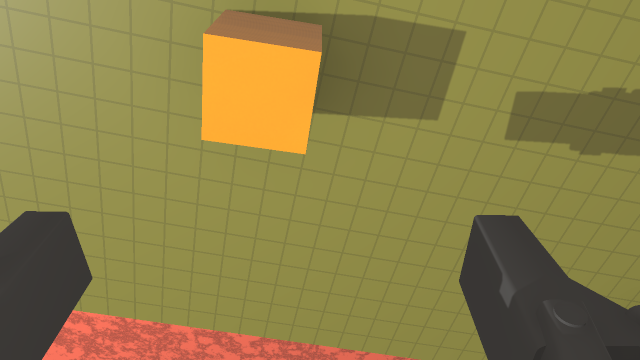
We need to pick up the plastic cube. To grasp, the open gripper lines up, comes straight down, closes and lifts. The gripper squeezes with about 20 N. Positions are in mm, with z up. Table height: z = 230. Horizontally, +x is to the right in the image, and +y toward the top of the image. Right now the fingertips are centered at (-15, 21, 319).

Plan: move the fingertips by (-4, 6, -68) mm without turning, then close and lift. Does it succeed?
Yes.

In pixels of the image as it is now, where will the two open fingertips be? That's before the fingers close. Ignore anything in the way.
(157, 103) and (402, 105)

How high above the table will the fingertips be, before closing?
21 mm

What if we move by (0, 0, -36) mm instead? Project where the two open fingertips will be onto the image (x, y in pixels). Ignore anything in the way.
(139, 166) and (431, 169)

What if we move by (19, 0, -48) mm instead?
(214, 145) and (484, 148)

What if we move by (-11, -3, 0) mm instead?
(35, 256) and (413, 259)
